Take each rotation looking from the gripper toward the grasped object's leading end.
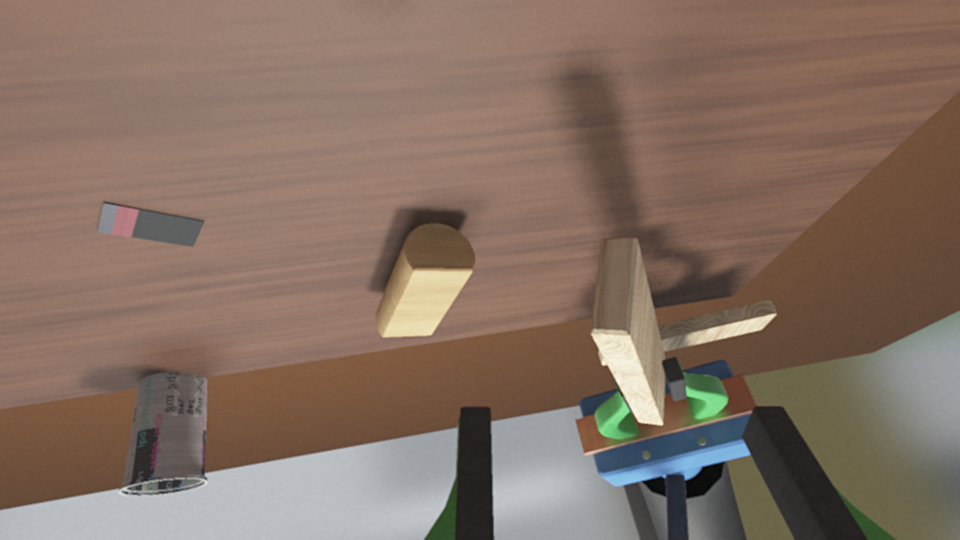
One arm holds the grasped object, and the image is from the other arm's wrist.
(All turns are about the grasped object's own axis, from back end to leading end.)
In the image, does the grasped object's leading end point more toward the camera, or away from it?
Toward

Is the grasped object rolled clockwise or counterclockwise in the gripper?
Counterclockwise

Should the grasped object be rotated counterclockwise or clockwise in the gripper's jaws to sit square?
Clockwise
